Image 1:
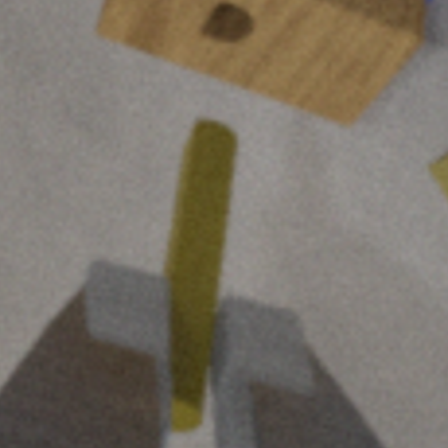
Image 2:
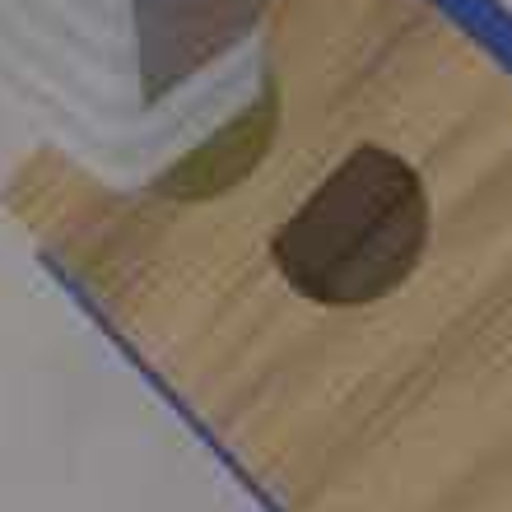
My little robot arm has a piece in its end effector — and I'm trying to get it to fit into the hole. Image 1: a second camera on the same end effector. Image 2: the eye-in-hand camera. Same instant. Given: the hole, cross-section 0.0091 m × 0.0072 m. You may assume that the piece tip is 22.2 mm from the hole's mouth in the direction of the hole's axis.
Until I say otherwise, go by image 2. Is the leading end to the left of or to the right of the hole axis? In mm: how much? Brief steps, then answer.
Leading end at (192, 113), hole at (347, 223)
Gap along the axis ≈ 22.2 mm
Pushed straight in, it lands at (346, 223)
Its miss has a component of 1.2 px left
Scale that way ≈ 17.97 px/mm
Offset = 1.2 / 17.97 = 0.1 mm
=> 0.1 mm left

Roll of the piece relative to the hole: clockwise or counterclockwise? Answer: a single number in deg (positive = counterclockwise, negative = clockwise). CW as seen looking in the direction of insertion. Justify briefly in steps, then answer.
Across its leading end, its midline runs from (136, 187) to (248, 40)
Matched to the hole, that would run from (129, 180) to (256, 46)
So it's rolled about 7° counterclockwise
=> +7

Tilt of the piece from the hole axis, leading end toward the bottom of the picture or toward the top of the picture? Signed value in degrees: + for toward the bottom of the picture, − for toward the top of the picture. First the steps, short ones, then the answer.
Leading end at (192, 113)
10 mm back along its center line: (109, 54)
If it were straight, that would be at (109, 54)
The difference has a component of 0.0 px toward the bottom of the picture
At about 21.25 px/mm, that's 0.0 / 21.25 = 0.0 mm
Its tail end leans asin(0.0 / 10) = 0° that way
=> 0
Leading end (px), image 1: (207, 138)
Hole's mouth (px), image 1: (224, 22)
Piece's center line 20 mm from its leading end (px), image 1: (188, 260)
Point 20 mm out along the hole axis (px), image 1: (209, 126)
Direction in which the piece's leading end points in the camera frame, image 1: [0.16, -0.70, 0.70]
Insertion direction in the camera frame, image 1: [0.16, -0.70, 0.70]
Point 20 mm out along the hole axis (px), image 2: (210, 125)
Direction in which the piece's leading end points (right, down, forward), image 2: [0.45, 0.32, 0.84]
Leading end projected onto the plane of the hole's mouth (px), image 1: (224, 22)

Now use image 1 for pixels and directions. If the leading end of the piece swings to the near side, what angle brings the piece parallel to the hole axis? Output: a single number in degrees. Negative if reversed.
0
